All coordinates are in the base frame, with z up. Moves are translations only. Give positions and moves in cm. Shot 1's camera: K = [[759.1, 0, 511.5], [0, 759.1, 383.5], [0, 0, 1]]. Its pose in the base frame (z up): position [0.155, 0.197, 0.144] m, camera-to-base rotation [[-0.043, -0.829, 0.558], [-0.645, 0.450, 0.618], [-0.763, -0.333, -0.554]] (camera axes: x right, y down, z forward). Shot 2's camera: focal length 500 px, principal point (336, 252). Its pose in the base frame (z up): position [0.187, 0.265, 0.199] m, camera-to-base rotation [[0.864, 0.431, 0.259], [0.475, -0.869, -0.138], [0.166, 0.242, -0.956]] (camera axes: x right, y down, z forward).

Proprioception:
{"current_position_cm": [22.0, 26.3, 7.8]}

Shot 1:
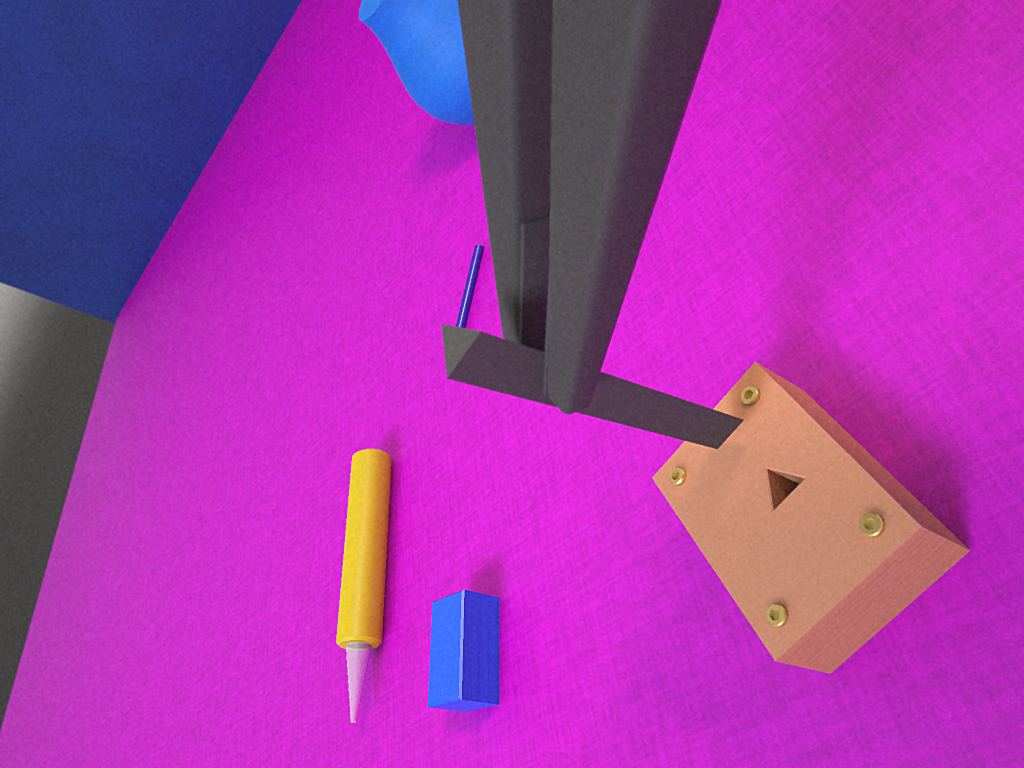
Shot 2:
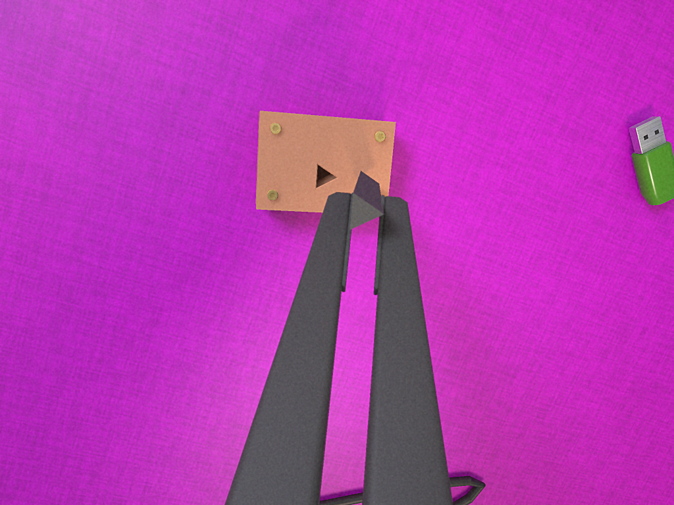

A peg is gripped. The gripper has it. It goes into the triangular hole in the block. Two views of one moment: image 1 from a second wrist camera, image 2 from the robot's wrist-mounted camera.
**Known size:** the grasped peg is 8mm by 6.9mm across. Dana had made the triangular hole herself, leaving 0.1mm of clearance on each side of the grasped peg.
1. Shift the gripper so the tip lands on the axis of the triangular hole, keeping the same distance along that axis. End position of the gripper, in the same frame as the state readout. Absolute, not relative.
[20.7, 25.7, 7.8]
